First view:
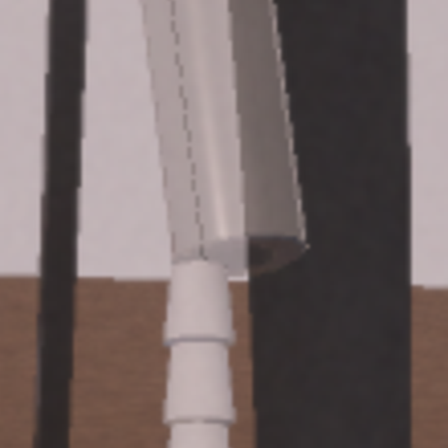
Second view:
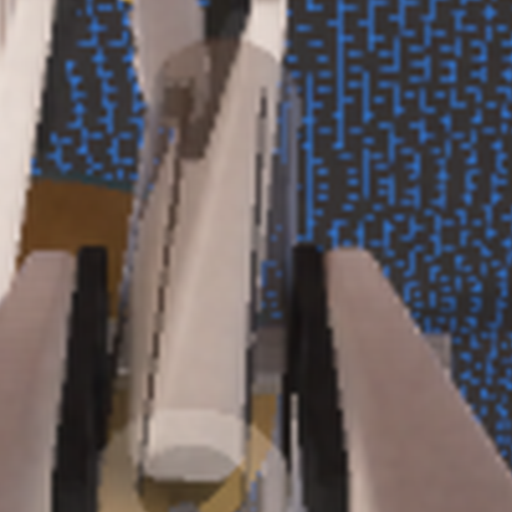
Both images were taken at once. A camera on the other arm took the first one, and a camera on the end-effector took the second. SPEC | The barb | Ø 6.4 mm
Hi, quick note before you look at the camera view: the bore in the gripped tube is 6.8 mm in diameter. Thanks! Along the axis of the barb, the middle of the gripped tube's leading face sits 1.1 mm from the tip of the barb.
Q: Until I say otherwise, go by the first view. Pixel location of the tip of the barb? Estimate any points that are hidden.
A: [199, 268]
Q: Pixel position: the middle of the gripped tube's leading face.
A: [240, 258]
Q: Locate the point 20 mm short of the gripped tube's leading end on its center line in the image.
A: [213, 50]
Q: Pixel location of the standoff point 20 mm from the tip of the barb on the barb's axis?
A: [199, 52]
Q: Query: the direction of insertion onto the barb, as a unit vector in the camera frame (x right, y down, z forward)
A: [0.00, 1.00, -0.08]
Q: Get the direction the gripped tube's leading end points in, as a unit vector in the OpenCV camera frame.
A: [0.13, 0.98, -0.12]
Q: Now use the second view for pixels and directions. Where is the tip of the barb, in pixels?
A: [176, 102]
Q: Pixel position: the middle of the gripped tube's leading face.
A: [224, 103]
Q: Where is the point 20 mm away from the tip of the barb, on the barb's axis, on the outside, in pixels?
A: [192, 240]
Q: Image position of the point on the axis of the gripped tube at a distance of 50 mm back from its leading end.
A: [192, 481]
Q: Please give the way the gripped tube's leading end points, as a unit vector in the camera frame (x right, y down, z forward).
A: [0.00, -0.50, 0.87]
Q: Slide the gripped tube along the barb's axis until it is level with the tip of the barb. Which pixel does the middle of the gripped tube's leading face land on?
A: [223, 96]
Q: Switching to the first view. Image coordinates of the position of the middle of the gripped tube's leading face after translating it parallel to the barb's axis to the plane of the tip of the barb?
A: [240, 270]
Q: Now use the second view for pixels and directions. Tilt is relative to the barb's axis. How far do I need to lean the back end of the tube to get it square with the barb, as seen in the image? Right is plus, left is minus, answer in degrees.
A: 6°
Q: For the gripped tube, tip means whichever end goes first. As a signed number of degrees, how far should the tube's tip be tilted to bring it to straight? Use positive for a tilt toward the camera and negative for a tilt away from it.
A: +4°
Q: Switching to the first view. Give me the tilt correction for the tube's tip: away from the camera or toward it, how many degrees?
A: Away from the camera, 2°
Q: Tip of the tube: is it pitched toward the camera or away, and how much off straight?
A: Toward, 2°
